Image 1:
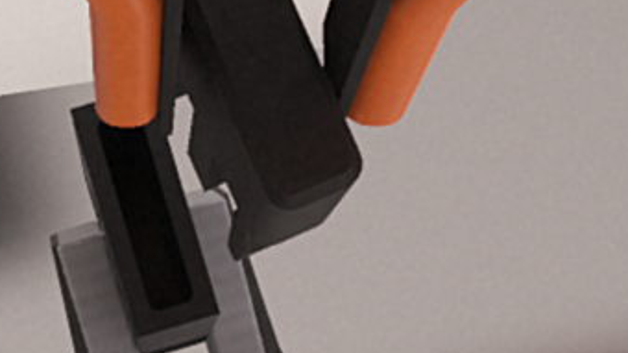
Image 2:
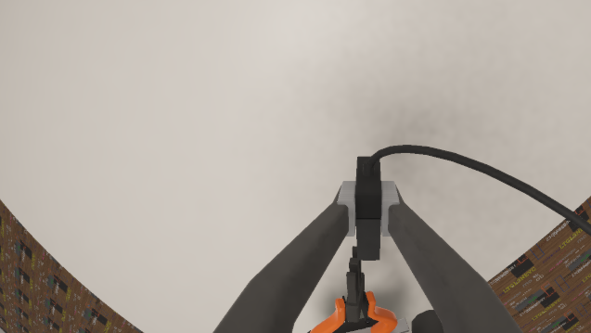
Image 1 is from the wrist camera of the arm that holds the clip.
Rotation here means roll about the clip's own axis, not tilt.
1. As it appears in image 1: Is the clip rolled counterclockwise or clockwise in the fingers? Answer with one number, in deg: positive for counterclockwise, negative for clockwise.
24
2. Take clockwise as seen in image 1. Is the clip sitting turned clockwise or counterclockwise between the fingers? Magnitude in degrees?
Counterclockwise, 24°
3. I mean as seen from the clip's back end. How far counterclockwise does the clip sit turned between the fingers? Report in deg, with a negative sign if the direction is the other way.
24
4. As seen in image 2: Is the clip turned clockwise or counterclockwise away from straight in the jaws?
Clockwise
